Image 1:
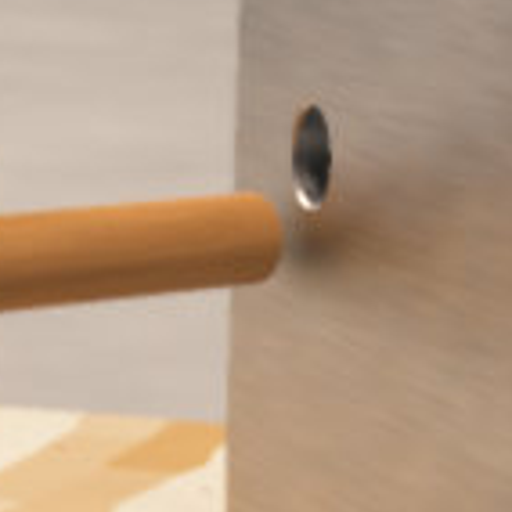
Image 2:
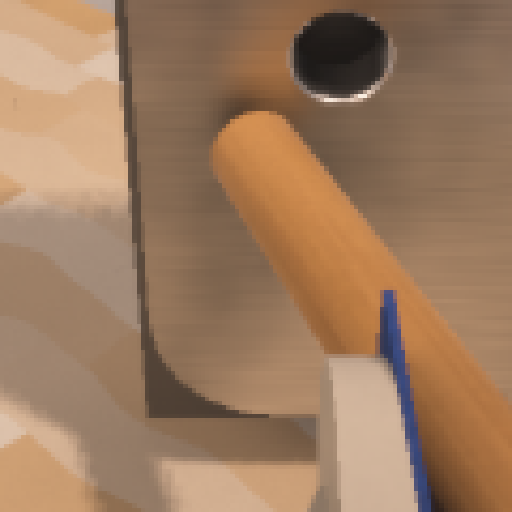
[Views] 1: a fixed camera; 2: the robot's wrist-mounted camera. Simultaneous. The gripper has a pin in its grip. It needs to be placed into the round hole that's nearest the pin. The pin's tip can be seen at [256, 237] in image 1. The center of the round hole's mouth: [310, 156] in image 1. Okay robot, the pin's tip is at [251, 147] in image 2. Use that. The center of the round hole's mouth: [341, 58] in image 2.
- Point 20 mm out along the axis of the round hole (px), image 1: [124, 163]
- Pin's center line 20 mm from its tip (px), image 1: [108, 252]
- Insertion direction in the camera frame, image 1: [0.87, 0.01, 0.49]
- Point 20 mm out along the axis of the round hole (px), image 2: [357, 169]
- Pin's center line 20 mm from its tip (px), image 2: [329, 259]
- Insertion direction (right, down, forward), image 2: [0.00, -0.51, 0.86]
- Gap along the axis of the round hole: 2.0 mm
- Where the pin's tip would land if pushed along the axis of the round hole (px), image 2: [251, 137]
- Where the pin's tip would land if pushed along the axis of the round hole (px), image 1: [274, 237]
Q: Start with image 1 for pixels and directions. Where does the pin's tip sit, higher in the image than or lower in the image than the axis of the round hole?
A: Lower
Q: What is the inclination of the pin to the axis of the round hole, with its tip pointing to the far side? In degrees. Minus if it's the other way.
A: 21
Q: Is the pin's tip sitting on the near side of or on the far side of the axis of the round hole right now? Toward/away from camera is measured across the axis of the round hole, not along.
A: Far side
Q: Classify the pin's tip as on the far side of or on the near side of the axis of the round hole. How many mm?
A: 10.9 mm to the far side
